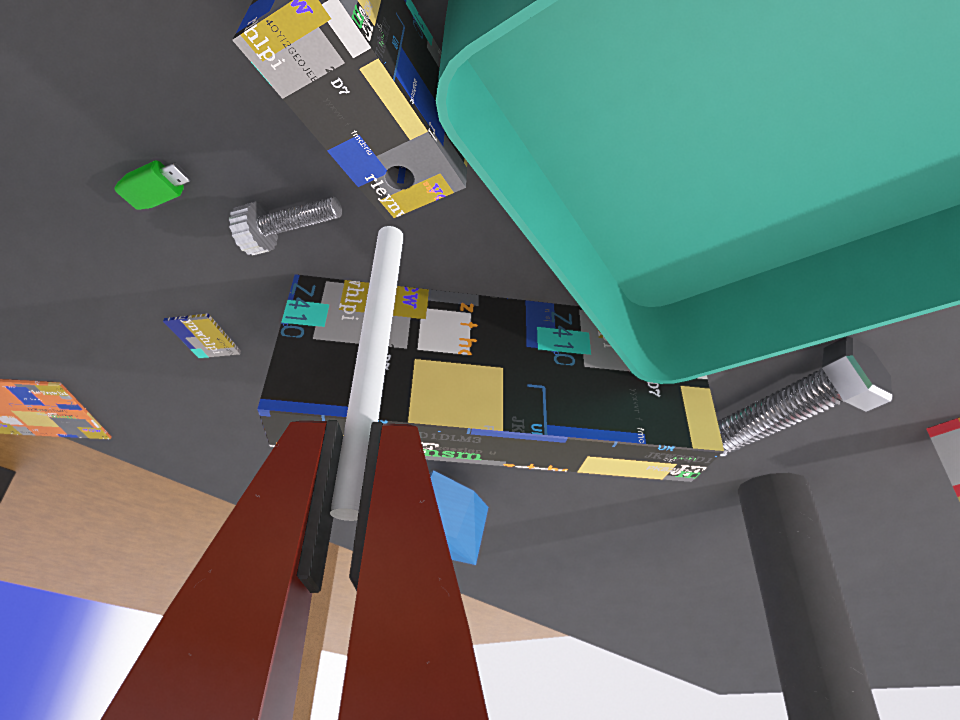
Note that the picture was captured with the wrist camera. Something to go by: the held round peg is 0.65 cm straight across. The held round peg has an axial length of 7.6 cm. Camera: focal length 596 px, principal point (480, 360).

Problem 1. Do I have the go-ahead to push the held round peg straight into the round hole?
Yes. It's lined up and straight, so push it straight in.
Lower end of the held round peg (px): (390, 235)
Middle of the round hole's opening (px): (399, 178)
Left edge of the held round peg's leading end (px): (378, 233)
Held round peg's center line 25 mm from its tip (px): (379, 308)
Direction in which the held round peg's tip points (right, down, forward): [0.02, -0.82, 0.57]
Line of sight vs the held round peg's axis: 44°
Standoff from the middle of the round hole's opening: 22.9 mm
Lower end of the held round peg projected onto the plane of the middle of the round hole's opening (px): (399, 179)
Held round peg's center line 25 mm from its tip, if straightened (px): (379, 308)
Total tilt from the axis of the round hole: 0°
